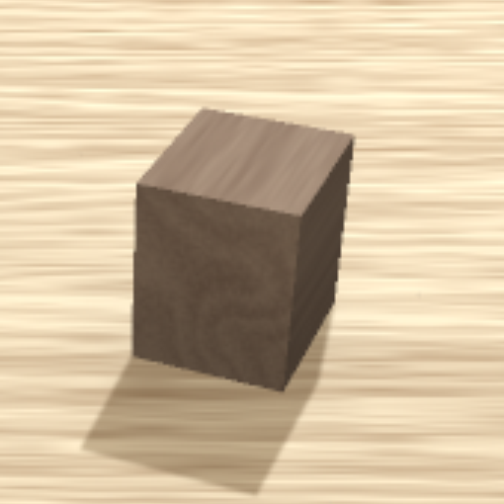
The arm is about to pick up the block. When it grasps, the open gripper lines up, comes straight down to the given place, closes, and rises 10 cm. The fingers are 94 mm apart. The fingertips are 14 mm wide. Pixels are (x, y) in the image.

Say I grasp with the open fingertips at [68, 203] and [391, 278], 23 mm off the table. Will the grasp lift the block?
Yes
